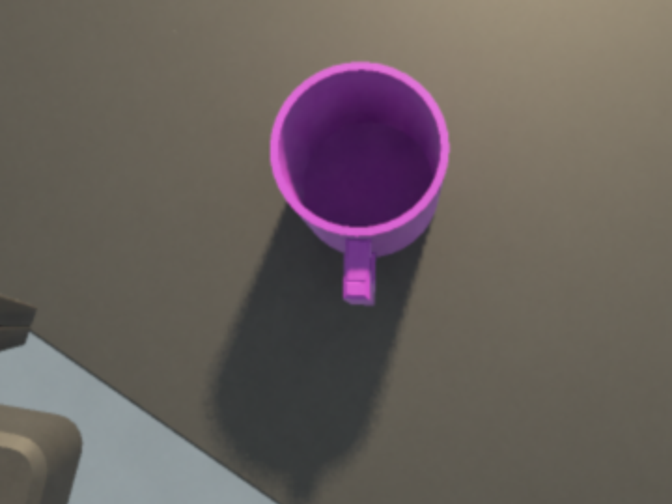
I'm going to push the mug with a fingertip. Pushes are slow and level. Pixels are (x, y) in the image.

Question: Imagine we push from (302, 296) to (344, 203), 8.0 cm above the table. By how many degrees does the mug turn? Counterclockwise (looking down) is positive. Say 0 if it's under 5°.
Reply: 0
